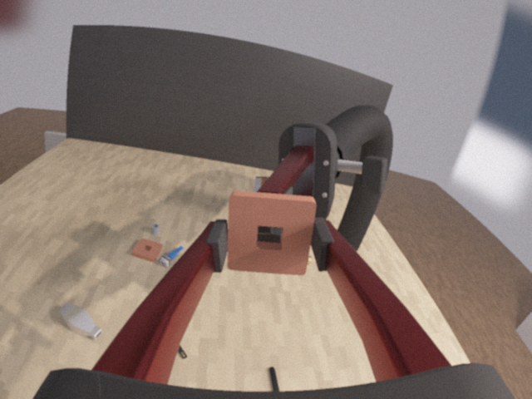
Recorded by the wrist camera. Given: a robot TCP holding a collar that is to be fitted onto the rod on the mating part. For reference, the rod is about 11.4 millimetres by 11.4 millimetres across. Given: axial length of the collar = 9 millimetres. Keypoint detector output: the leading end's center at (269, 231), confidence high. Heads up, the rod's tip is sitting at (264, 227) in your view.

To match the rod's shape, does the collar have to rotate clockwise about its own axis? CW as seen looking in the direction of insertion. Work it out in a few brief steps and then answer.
Across its leading end, its midline runs from (230, 228) to (309, 234)
Matched to the rod, that would run from (230, 231) to (309, 231)
So it's rolled about 5° clockwise
So: no
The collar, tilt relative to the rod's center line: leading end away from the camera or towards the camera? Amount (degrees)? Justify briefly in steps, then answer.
If it were straight, the collar would be seen about 25° from end-on
It's seen about 25° from end-on
Its tail end leans 25 - 25 = 0°
So: 0°
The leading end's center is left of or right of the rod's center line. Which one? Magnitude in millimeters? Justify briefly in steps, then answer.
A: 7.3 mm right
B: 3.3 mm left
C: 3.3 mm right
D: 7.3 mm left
Leading end at (269, 231), rod at (264, 227)
Gap along the axis ≈ 5.6 mm
Pushed straight on, it lands at (269, 227)
Its miss has a component of 5.4 px right
Scale that way ≈ 1.63 px/mm
Offset = 5.4 / 1.63 = 3.3 mm
So: C
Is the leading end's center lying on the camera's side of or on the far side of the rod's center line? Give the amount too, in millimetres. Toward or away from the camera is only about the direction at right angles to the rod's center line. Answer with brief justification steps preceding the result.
Leading end at (269, 231), rod at (264, 227)
Gap along the axis ≈ 5.6 mm
Pushed straight on, it lands at (269, 227)
Its miss has a component of 0.2 px away from the camera
Scale that way ≈ 1.48 px/mm
Offset = 0.2 / 1.48 = 0.1 mm
So: far side, 0.1 mm
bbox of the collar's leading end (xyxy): [229, 190, 314, 267]
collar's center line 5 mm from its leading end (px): (269, 235)
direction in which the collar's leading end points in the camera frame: [0.01, -0.31, 0.95]
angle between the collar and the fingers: 1°
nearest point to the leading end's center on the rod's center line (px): (264, 231)
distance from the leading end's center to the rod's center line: 3.3 mm
